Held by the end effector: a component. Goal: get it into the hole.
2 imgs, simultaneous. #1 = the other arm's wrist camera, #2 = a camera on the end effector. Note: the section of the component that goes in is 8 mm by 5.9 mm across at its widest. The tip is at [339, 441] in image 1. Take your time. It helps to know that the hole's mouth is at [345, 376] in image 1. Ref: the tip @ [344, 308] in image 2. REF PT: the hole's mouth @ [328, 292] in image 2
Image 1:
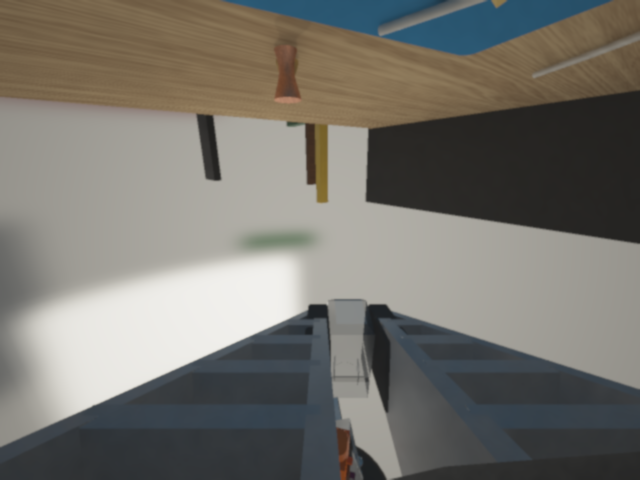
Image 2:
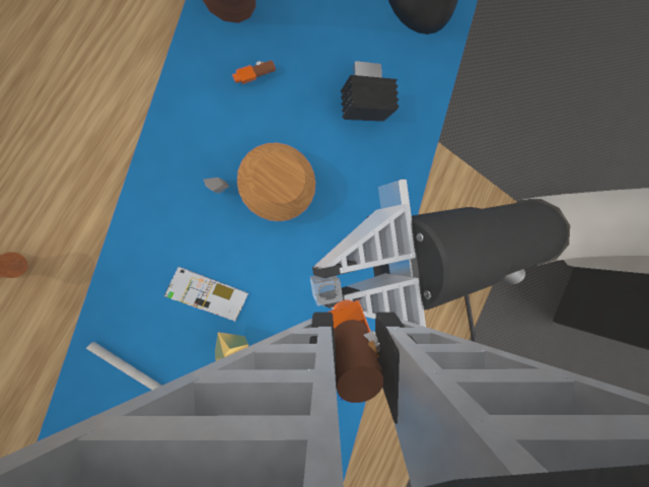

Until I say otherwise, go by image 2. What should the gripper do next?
Tilt the component's back end 8 deg right and 4 deg up in the image, pivoting on its tip. Twist it 13 deg clockwise, as seen from its back end. Move the component 1.0 mm left and 1.2 mm down in the image. Then slide it straight in.

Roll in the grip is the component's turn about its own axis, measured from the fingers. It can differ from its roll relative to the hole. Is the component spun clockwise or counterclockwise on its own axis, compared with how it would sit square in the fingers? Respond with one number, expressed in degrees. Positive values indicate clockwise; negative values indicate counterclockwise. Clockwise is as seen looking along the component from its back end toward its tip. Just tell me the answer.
-22
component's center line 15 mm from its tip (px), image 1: [339, 457]
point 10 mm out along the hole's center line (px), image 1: [344, 398]
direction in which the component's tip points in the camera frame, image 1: [-0.05, -0.83, -0.55]
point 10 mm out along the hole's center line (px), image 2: [332, 297]
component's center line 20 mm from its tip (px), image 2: [349, 333]
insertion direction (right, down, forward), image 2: [-0.14, -0.04, 0.99]
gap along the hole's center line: 30.5 mm
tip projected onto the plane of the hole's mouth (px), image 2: [330, 290]
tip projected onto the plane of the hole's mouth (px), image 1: [342, 380]
